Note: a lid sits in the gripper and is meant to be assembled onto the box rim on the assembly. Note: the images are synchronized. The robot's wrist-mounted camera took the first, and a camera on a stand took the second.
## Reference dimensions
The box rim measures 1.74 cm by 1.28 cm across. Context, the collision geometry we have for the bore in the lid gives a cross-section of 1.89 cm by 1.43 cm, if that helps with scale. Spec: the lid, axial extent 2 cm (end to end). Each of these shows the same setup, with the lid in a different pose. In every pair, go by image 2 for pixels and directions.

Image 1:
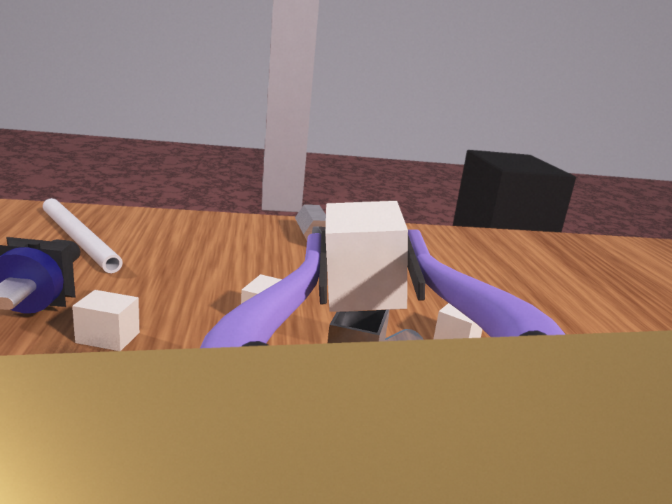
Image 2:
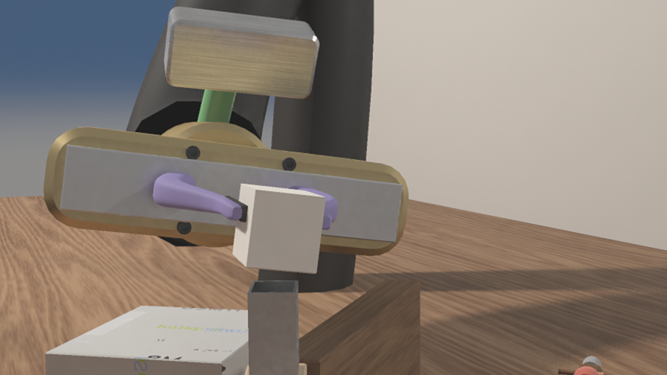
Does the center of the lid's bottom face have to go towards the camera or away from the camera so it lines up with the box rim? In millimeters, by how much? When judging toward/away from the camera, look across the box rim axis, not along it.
away, 1.7 mm
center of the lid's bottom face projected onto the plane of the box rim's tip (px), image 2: [273, 287]

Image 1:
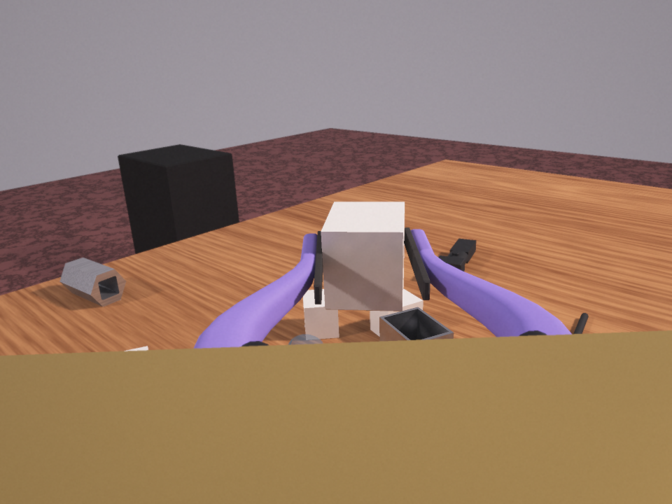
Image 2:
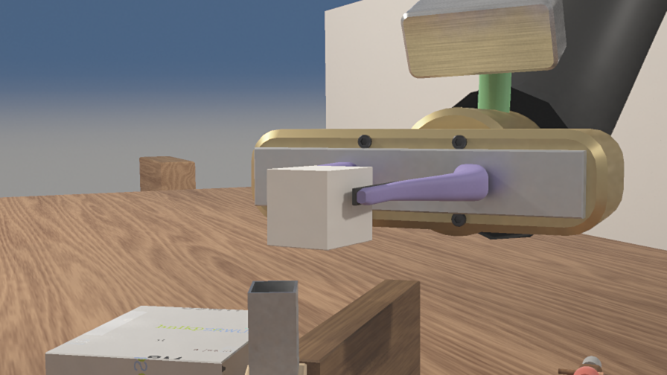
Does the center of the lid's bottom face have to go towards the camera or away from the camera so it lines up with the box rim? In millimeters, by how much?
away, 3.3 mm
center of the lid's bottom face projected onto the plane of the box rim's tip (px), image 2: [321, 288]

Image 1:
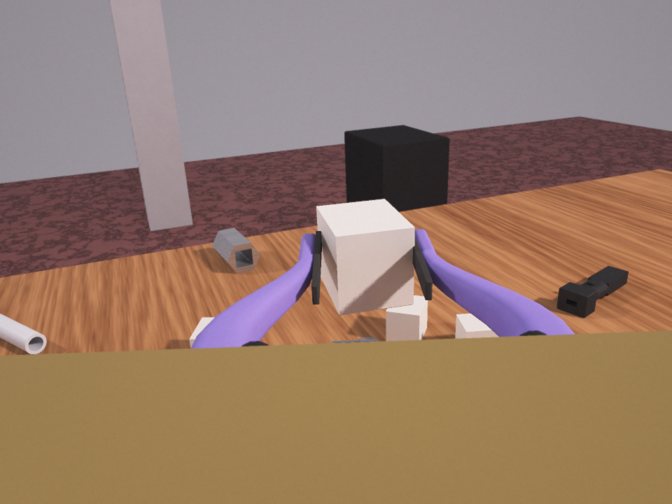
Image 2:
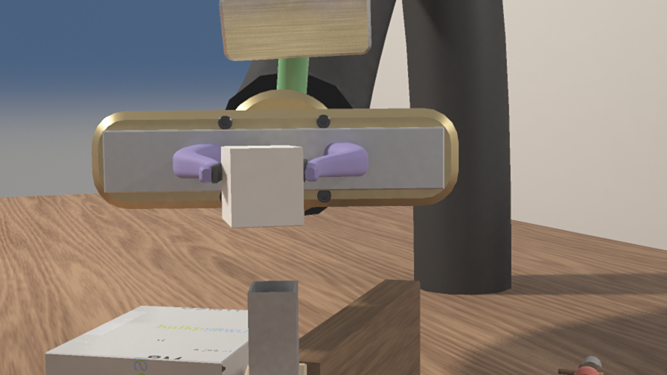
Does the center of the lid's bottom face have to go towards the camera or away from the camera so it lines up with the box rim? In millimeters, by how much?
away, 3.2 mm
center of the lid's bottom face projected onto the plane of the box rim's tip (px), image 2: [262, 289]

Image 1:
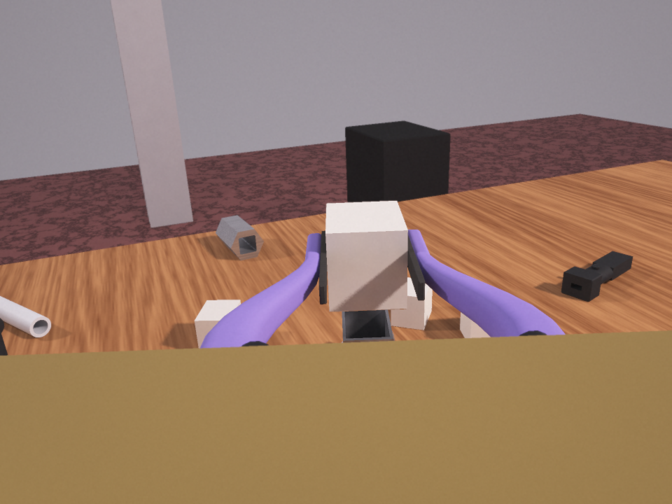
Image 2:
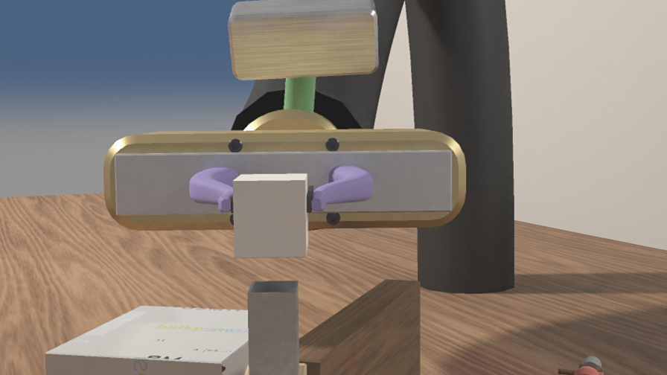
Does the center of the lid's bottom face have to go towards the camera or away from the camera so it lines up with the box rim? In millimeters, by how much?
0.0 mm
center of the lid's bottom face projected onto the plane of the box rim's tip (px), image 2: [273, 286]
